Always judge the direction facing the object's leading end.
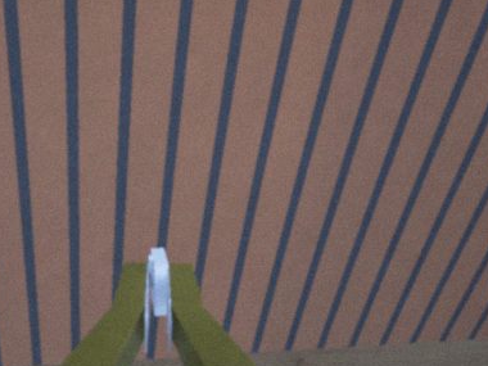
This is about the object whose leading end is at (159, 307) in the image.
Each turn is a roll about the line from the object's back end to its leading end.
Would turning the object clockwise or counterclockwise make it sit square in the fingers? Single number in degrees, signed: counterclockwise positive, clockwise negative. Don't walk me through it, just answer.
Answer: 7

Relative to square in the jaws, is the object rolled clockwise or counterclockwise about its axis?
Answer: Clockwise
